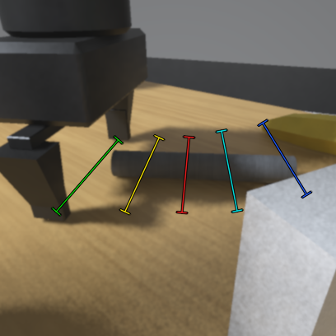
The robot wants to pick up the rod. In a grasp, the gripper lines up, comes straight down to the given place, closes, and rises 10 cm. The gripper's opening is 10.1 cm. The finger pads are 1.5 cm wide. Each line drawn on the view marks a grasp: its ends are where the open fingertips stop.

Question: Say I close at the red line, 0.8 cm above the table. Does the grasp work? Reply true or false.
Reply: true
